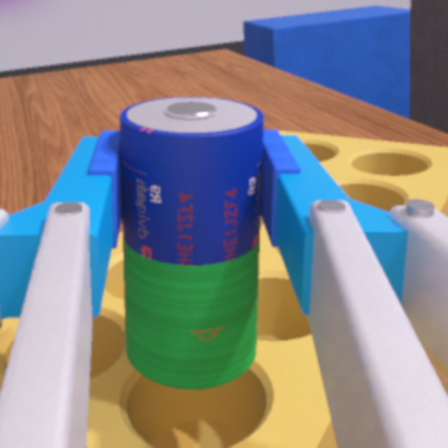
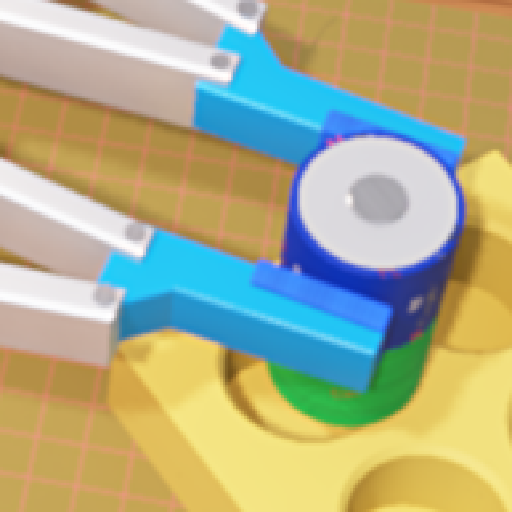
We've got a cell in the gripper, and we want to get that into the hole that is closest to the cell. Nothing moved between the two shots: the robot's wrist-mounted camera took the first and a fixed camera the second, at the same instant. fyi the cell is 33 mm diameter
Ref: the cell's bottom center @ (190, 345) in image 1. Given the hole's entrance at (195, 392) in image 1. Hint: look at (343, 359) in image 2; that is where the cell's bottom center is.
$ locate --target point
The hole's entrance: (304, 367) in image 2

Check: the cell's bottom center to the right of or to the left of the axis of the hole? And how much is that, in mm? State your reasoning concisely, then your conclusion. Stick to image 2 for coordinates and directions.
Bottom at (343, 359), hole at (304, 367)
Gap along the axis ≈ 7.8 mm
Pushed straight in, it lands at (338, 379)
Its miss has a component of 35.8 px right
Scale that way ≈ 4.76 px/mm
Offset = 35.8 / 4.76 = 7.5 mm
Answer: right, 7.5 mm
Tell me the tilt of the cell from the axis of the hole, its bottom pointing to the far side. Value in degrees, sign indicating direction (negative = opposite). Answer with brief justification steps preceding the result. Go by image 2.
If it were straight, the cell would be seen about 35° from end-on
It's seen about 30° from end-on
Its upper end leans 35 - 30 = 5° to the near side, so its bottom points to the far side
Answer: 5
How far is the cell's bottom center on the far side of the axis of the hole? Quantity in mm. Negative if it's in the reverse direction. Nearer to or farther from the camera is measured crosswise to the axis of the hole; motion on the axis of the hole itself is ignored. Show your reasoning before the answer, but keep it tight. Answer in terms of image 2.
Image 2: bottom at (343, 359), hole at (304, 367)
Image 1: bottom at (190, 345), hole at (195, 392)
Let g be the gap along the axis, d the offset away from image 2's camera, and s the offset to the right in image 2
s ≈ 7.5 mm
In image 2 it looks 3.6 mm out along the axis: 0.56 g + 0.83 d - 0.01 s = 3.6
In image 1 it looks 10.8 mm out along the axis: 0.78 g - 0.09 d + 0.62 s = 10.8
Solving: g = 7.8 mm, d = -0.8 mm
Answer: -0.8
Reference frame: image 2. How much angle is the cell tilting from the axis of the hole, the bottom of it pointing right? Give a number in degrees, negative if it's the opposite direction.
1
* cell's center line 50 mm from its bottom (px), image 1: (191, 158)
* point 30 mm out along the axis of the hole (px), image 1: (186, 282)
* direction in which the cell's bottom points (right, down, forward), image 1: [0.00, 0.97, 0.24]
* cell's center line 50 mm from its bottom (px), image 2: (371, 232)
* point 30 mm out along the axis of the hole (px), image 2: (323, 287)
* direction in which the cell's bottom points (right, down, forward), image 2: [0.04, 0.54, 0.84]
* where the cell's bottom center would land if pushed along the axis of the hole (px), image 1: (193, 372)
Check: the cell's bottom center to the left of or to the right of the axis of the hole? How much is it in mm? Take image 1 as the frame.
left, 0.2 mm
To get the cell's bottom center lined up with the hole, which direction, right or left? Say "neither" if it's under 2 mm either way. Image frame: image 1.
neither
